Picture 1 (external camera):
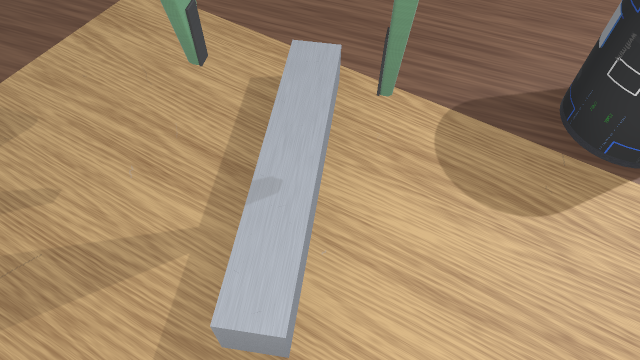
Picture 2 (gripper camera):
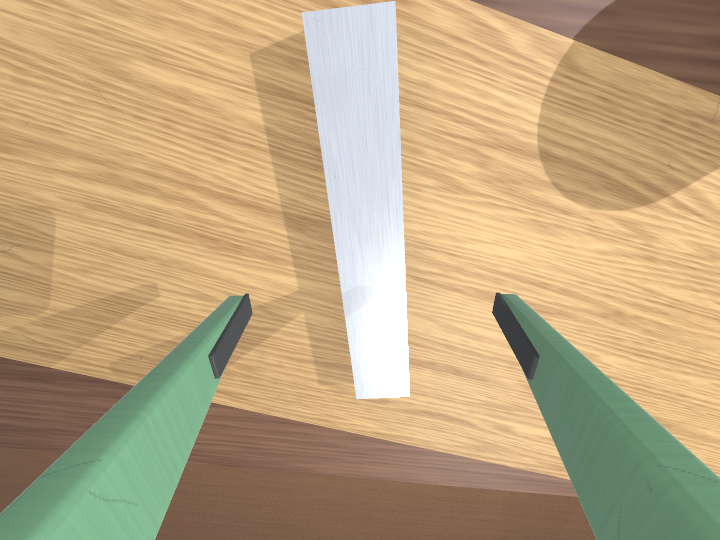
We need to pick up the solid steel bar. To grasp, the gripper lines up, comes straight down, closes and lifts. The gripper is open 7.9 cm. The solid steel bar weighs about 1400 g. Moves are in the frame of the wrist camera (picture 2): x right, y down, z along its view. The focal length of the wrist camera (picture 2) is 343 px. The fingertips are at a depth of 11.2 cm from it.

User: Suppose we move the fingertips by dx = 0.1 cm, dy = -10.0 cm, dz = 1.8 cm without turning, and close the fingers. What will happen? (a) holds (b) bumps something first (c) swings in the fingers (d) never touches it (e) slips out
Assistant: c

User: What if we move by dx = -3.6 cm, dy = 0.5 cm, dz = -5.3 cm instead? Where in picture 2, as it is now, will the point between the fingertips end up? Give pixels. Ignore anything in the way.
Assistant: [174, 360]

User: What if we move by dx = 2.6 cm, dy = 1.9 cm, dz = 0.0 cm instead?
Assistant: [449, 361]

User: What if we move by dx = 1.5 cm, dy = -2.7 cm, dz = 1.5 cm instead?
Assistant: [410, 226]

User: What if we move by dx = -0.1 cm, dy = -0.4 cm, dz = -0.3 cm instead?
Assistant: [368, 290]

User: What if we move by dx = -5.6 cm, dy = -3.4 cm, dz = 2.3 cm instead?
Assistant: [226, 211]

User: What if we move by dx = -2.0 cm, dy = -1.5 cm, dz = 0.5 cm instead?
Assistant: [311, 257]

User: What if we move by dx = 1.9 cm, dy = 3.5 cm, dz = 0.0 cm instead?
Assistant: [429, 409]
